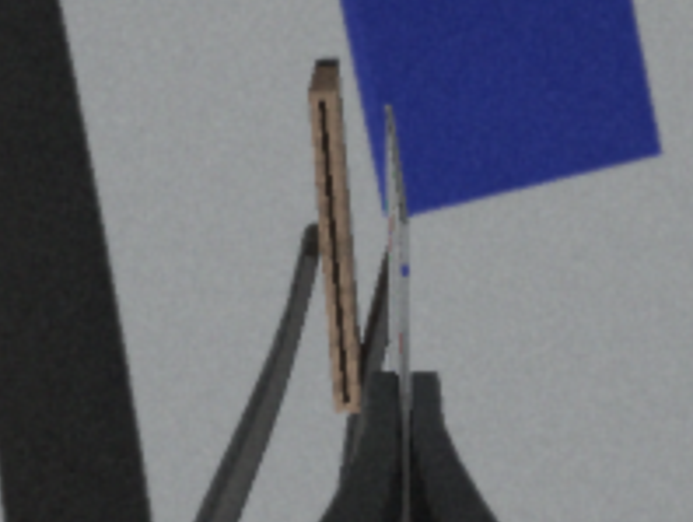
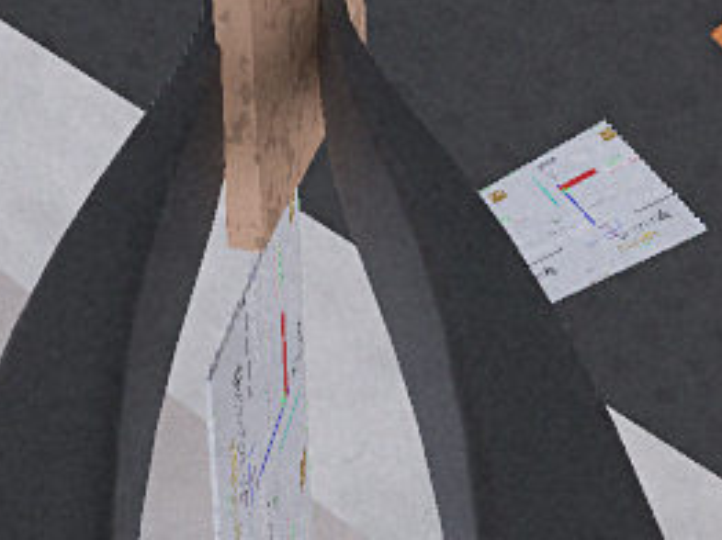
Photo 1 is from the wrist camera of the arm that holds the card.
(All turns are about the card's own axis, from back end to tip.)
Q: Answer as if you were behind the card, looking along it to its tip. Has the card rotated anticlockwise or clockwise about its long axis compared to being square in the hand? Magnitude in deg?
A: 0 degrees

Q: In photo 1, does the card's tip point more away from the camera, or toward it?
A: away

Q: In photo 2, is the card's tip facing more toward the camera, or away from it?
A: toward
